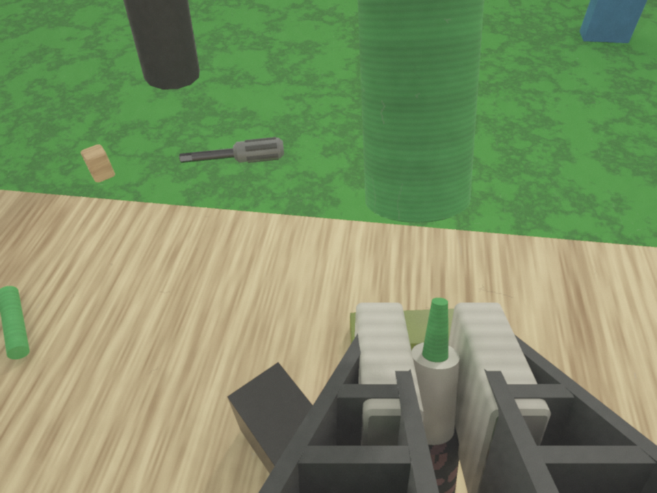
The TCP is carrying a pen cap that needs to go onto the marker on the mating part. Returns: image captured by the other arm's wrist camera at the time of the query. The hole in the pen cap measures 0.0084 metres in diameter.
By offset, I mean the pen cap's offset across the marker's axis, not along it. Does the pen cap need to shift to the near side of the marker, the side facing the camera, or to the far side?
far
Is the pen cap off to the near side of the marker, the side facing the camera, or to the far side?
near
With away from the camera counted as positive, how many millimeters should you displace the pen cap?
2.3 mm
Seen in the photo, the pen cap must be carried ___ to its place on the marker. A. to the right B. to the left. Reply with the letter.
A
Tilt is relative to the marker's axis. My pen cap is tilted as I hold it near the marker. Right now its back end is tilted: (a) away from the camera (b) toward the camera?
b
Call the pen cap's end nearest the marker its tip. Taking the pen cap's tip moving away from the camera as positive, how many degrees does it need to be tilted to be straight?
-7°
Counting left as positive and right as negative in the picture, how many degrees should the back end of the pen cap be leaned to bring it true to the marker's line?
-2°
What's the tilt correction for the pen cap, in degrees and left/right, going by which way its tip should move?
2° left
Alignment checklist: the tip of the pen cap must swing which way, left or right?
left
